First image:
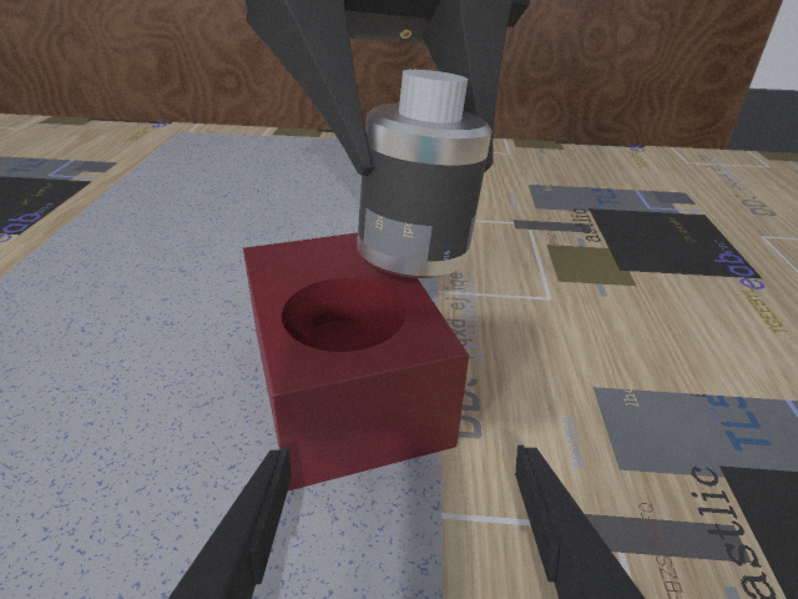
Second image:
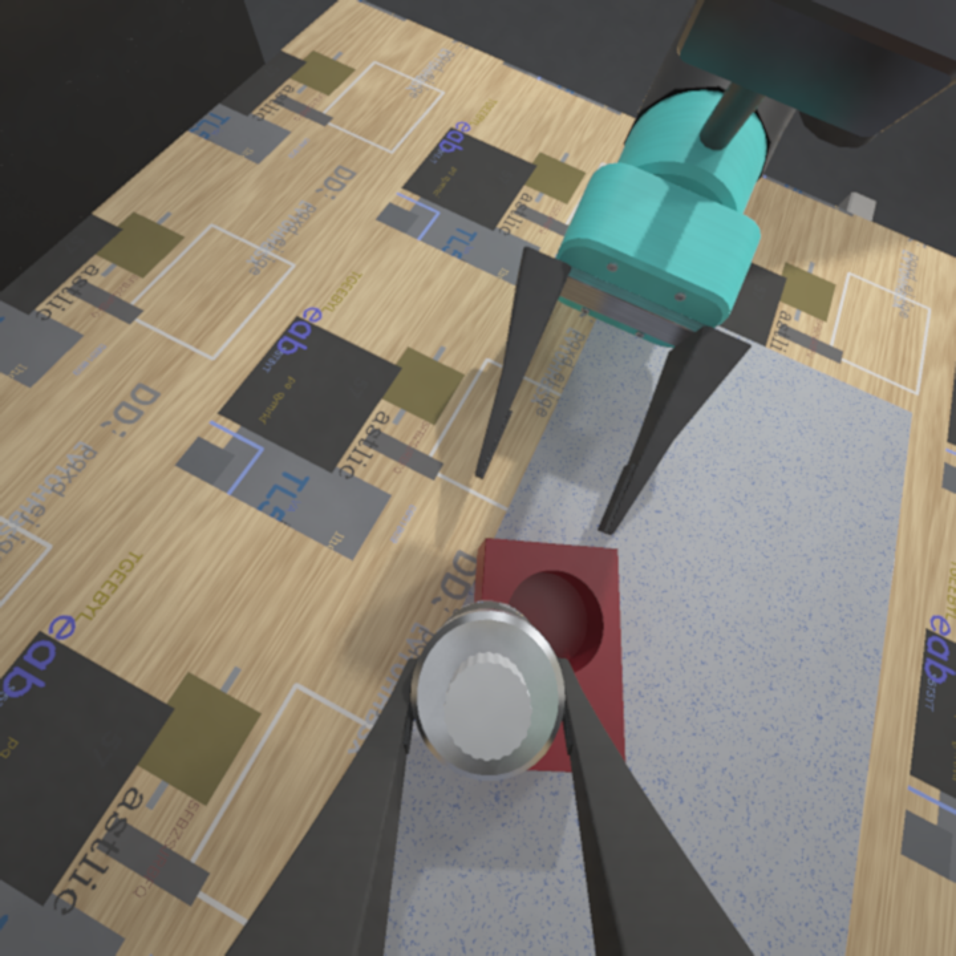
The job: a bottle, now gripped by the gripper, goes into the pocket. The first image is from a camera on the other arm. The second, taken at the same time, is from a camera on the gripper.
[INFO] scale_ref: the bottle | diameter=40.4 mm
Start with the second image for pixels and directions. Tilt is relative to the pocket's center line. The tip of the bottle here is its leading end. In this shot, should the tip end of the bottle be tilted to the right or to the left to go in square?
It should be tilted to the left.

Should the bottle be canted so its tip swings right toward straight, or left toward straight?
Left
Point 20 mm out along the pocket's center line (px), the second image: x=570, y=624

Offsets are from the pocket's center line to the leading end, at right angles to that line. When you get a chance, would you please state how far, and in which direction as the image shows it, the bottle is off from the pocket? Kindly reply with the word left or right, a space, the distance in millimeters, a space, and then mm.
left 30 mm

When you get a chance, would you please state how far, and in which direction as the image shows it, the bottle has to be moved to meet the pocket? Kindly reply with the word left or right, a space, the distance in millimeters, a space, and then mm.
right 30 mm
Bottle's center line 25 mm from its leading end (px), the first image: x=420, y=188

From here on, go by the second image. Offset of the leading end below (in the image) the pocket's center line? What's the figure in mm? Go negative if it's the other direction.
+12

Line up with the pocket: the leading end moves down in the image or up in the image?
Up
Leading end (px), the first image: x=411, y=254
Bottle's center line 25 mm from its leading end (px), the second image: x=487, y=671
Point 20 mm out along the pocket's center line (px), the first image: x=342, y=261
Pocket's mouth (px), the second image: x=555, y=621

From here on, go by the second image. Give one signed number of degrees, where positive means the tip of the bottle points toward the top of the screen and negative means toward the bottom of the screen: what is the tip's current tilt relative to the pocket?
3
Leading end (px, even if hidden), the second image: x=487, y=655
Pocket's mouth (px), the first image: x=344, y=311
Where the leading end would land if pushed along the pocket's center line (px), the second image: x=484, y=652
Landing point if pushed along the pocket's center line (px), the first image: x=410, y=277
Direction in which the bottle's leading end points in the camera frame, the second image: [0.02, 0.24, 0.97]

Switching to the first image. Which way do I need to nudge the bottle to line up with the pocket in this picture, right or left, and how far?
Left, 24 mm

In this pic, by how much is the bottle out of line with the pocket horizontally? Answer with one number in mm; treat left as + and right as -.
-24 mm

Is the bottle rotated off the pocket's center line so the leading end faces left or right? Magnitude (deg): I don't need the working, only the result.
Left, 5°

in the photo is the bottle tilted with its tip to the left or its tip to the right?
left

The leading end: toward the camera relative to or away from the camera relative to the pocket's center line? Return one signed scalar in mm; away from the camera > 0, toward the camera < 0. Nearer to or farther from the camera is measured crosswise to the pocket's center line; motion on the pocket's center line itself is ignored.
+22

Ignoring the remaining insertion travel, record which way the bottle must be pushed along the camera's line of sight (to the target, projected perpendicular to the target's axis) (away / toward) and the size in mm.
Toward, 22 mm
